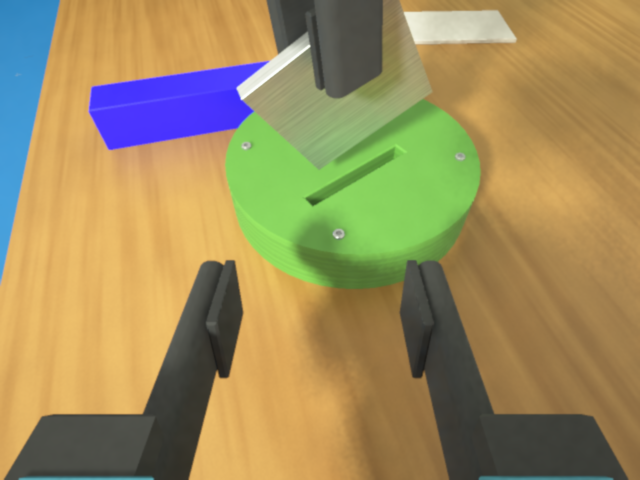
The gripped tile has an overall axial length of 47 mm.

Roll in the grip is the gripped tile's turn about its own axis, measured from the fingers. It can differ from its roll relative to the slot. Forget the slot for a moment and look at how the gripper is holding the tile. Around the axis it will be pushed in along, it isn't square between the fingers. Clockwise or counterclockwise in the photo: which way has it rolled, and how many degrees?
clockwise, 18.2 degrees
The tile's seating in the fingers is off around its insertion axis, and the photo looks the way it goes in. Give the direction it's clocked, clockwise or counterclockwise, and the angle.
clockwise, 18.2°
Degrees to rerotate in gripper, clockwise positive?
-18.2°
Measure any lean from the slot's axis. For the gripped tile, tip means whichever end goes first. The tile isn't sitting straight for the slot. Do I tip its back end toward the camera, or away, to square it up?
Away
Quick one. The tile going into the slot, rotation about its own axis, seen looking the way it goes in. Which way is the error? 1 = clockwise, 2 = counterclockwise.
1
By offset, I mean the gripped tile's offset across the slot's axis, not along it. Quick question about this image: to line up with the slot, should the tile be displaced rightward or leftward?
It should be displaced leftward.
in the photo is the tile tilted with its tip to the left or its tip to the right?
right
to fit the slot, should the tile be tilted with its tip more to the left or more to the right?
left
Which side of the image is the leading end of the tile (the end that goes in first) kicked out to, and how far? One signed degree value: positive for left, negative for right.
-22.7°
